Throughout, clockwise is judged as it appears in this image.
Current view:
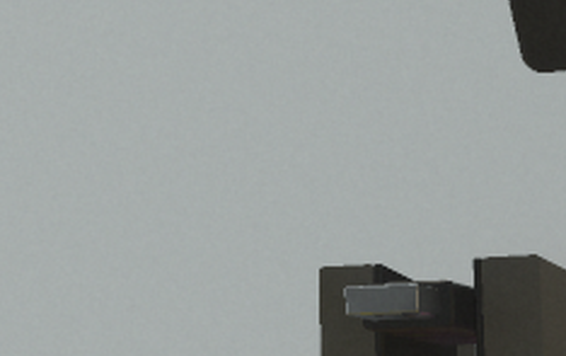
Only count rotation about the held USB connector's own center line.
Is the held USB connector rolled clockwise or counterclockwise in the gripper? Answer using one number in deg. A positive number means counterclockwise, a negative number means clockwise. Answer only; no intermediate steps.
0
